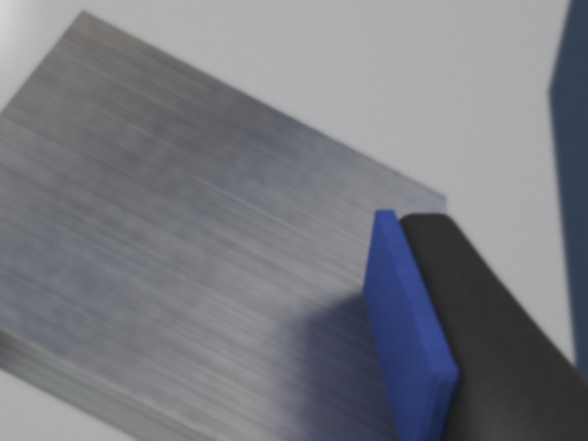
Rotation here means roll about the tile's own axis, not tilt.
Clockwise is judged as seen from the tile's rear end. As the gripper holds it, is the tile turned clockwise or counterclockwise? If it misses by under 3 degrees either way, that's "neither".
clockwise
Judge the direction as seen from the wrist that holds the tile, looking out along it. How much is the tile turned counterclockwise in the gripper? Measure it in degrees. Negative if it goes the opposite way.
-23
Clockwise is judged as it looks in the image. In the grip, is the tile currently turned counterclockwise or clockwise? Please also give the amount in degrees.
23 degrees clockwise
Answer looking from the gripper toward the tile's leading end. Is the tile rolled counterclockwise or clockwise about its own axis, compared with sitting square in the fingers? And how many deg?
23 degrees clockwise
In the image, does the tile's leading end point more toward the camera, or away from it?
away
